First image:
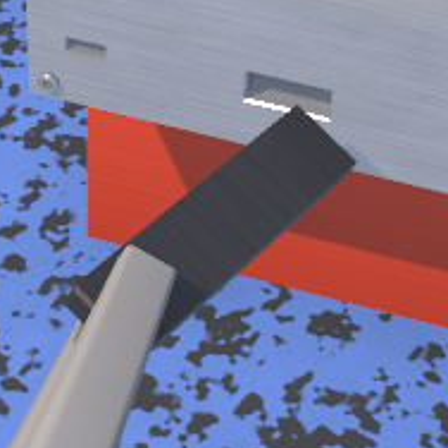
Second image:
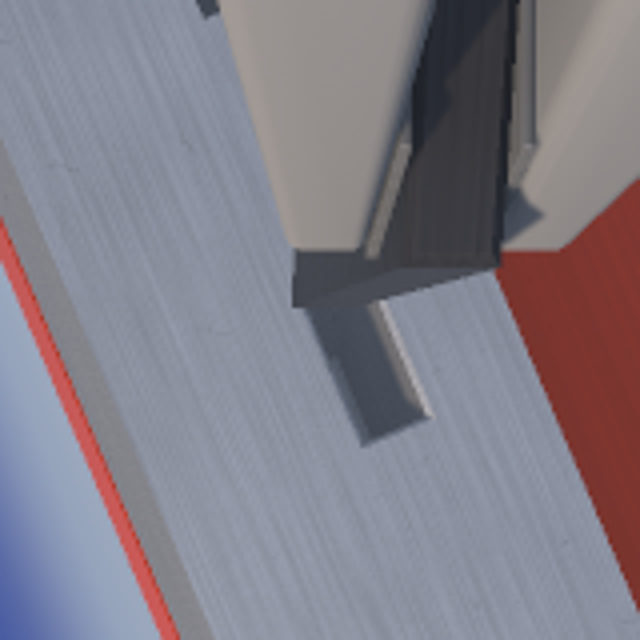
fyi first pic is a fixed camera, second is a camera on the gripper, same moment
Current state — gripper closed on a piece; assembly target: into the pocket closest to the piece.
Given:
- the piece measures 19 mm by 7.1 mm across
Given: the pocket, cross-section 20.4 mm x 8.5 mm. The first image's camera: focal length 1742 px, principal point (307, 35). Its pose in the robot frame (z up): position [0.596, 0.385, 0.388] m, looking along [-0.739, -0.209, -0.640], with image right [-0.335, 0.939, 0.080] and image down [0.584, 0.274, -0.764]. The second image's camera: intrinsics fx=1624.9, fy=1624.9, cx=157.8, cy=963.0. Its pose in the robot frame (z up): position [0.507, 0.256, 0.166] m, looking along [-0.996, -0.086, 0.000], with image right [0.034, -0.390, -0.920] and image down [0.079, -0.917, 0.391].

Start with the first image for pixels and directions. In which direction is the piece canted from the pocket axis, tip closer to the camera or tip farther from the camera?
farther
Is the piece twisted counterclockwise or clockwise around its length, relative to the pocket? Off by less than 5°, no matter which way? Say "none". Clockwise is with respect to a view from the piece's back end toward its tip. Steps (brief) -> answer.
Across its tip, its midline runs from (295, 114) to (349, 166)
Matched to the pocket, that would run from (291, 124) to (353, 155)
So it's rolled about 23° clockwise
So: clockwise
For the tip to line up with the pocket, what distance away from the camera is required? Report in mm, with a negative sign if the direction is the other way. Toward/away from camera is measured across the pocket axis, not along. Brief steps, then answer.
The first image: tip at (322, 140), pocket at (288, 96)
The second image: tip at (324, 219), pocket at (364, 352)
Let g be the gap along the axis, d the offset away from the first image's camera, and s the offset to the right in the first image
s ≈ 11.1 mm
In the first image it looks 6.2 mm out along the axis: 0.68 g + 0.73 d - 0.01 s = 6.2
In the second image it looks -9.2 mm across the axis (right is positive): 0.86 d - 0.5 s = -9.2
Solving: g = 13.8 mm, d = -4.2 mm
So: 4.2
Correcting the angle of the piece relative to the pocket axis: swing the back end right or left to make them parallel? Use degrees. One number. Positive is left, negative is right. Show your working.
Tip at (322, 140)
50 mm back along its center line: (194, 249)
If it were straight, that would be at (263, 297)
The difference has a component of 81.8 px left
At about 4.82 px/mm, that's 81.8 / 4.82 = 17.0 mm
Its back end leans asin(17.0 / 50) = 20° that way, so its tip points right
So: -20
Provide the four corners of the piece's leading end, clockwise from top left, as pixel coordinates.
(300, 107), (354, 159), (344, 172), (290, 120)
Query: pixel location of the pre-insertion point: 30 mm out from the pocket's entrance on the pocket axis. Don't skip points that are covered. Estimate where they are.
(253, 181)
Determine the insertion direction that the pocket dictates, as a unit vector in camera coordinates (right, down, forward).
[0.25, -0.61, 0.75]
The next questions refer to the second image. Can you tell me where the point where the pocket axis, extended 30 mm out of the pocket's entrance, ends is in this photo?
(400, 244)
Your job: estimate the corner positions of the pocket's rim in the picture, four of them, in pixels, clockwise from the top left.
(300, 289), (363, 262), (428, 414), (364, 441)
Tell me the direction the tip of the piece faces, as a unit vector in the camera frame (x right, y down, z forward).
[-0.02, -0.34, 0.94]
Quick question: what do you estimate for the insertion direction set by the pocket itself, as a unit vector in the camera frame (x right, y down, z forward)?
[0.00, 0.00, 1.00]
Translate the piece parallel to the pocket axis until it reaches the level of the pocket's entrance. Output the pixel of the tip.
(313, 270)
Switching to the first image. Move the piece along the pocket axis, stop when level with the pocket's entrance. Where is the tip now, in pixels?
(336, 102)
